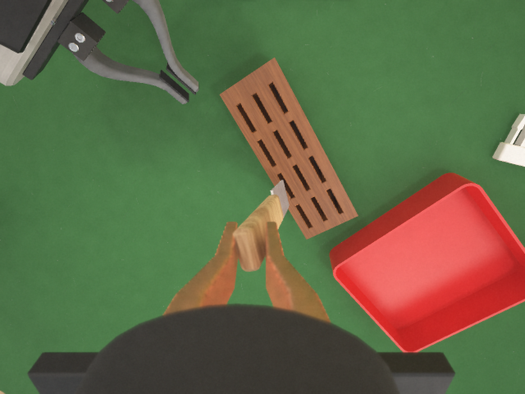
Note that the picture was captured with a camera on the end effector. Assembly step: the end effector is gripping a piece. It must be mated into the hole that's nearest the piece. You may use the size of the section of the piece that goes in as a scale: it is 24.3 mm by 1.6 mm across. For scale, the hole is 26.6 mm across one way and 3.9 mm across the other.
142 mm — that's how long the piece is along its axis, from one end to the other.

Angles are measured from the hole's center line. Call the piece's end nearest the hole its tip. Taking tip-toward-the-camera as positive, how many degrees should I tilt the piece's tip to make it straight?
9 degrees

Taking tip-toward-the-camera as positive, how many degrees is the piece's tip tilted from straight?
-9 degrees

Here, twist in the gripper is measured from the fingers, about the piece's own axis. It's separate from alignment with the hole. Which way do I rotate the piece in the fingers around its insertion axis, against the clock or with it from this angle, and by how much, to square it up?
With the clock, 14°

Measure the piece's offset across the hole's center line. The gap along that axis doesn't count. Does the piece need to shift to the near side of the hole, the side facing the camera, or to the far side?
near

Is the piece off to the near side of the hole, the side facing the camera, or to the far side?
far

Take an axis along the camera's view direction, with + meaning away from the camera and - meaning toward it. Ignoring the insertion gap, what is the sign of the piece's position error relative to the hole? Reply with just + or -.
+

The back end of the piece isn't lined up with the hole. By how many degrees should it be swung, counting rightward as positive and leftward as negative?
+6°

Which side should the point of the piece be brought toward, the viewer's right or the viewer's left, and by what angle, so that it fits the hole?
The viewer's left, 6°

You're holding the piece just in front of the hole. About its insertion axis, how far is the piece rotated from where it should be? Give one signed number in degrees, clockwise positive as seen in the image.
+15°

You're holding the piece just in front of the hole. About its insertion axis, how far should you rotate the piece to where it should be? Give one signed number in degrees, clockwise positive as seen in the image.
-15°
